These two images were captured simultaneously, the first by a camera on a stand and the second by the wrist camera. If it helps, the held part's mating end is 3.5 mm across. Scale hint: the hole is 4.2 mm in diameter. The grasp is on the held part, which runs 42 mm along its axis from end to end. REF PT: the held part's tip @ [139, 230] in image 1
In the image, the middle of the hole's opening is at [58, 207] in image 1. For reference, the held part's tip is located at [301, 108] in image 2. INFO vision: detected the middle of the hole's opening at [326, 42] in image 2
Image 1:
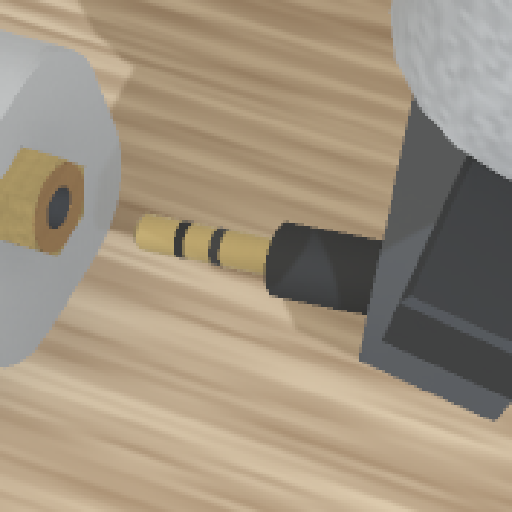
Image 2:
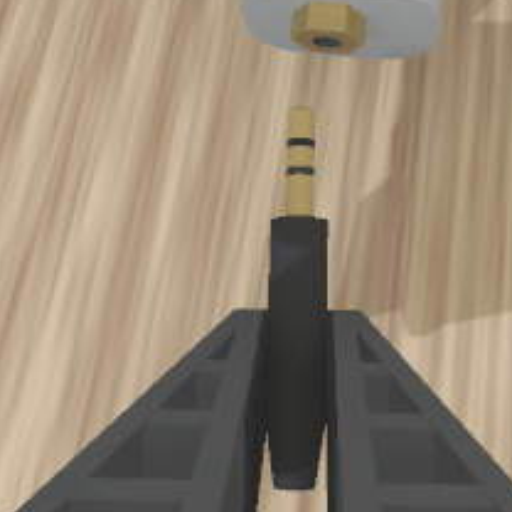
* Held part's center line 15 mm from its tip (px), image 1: [290, 261]
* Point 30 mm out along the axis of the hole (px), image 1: [344, 289]
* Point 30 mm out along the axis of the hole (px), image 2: [303, 270]
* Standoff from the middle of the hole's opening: 11 mm
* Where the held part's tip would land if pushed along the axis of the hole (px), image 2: [310, 31]
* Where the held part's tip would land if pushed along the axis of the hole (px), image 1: [38, 201]

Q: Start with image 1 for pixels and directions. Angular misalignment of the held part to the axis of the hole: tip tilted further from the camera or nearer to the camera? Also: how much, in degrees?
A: 3° nearer

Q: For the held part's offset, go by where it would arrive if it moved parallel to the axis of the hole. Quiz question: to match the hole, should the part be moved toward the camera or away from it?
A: Away from it

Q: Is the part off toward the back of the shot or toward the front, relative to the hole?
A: Toward the front

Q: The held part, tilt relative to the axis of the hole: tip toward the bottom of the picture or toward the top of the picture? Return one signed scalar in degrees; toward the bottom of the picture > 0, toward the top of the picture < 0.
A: 4

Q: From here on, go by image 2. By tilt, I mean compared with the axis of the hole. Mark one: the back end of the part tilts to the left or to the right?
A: right

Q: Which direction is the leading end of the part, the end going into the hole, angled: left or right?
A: left
